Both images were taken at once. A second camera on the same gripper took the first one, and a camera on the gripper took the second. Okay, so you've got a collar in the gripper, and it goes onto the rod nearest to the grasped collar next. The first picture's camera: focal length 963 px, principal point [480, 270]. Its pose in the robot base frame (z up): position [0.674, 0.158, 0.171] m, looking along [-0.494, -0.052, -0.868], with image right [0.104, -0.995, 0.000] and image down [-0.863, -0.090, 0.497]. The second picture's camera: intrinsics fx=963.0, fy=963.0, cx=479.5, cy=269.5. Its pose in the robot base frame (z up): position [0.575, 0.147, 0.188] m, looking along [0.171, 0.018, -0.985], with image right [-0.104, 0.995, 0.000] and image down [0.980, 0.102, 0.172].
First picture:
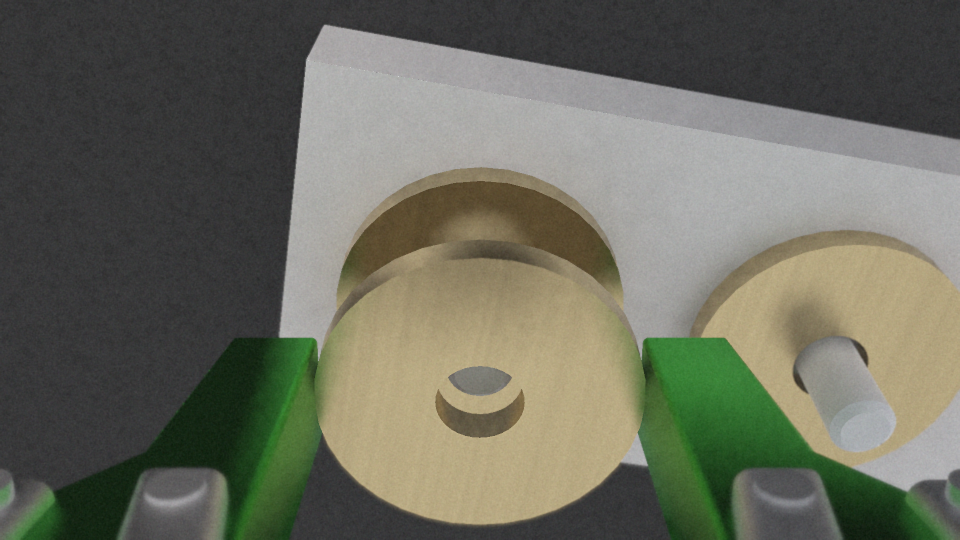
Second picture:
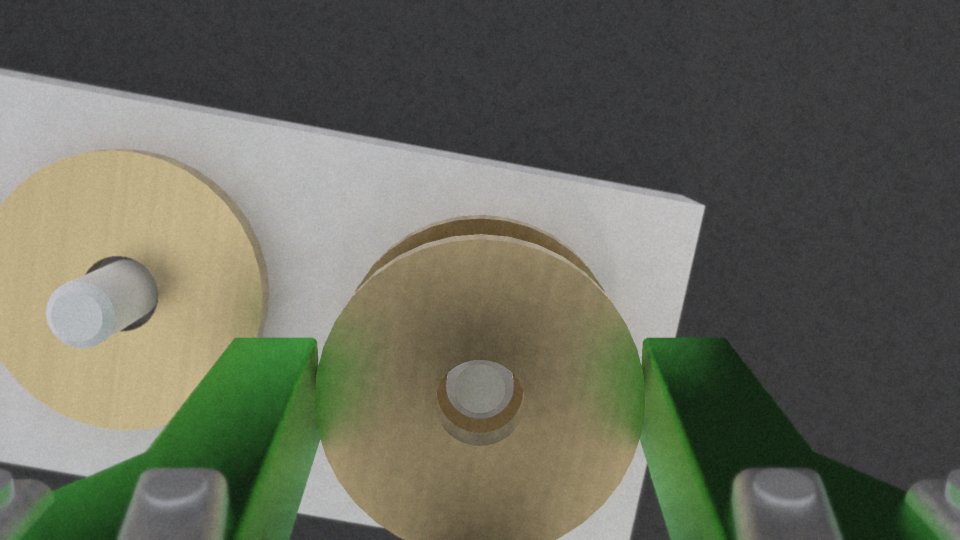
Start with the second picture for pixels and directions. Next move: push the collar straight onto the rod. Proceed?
Yes. It's lined up and straight, so push it straight on.
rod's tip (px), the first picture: [480, 373]
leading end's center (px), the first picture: [480, 379]
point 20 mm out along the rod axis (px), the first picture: [480, 494]
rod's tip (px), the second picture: [479, 388]
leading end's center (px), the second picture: [479, 391]
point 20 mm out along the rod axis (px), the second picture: [479, 449]
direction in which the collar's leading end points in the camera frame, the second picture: [0.00, -0.17, 0.99]
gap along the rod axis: 1.1 mm
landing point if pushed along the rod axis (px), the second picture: [479, 388]
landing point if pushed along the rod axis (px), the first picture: [480, 373]
